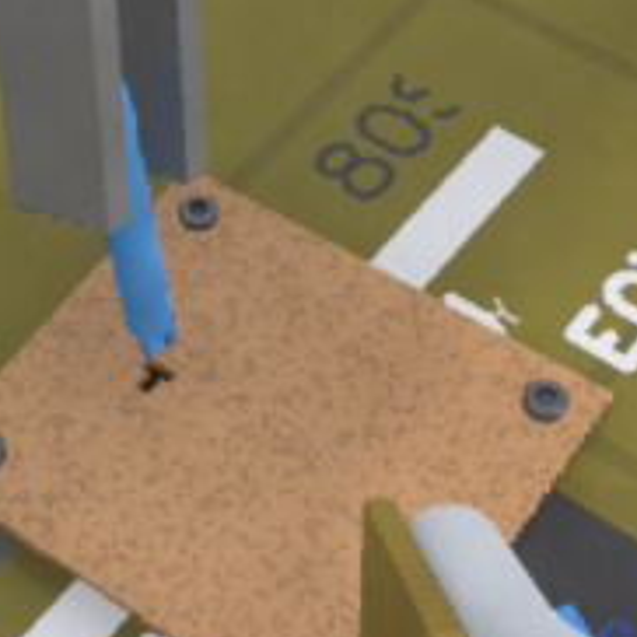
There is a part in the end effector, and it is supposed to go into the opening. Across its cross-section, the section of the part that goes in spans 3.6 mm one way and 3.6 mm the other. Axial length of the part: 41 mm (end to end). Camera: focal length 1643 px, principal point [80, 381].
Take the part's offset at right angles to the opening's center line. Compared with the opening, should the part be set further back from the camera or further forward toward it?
Further forward

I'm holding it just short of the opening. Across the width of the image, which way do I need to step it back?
To the left.

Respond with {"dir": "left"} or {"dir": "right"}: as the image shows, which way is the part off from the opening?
{"dir": "right"}

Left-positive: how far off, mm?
-1 mm

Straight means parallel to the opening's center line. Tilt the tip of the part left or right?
Left
